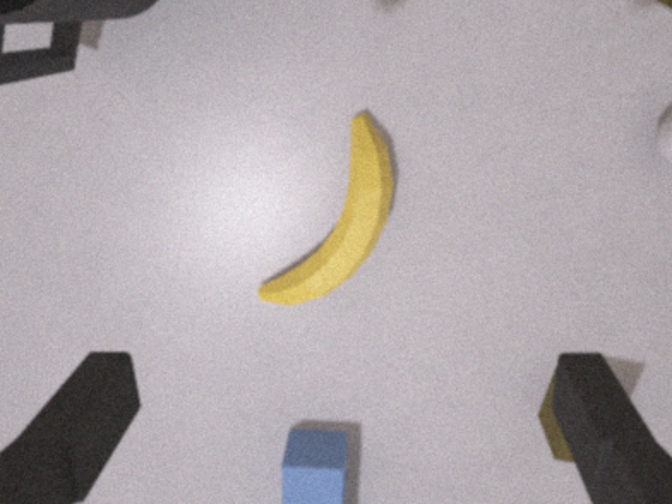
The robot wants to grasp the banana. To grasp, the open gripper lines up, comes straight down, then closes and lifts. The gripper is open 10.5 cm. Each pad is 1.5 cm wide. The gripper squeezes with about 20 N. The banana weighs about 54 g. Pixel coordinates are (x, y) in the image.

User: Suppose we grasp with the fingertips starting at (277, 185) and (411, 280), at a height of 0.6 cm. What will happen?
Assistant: It's held firmly, and lifts cleanly.
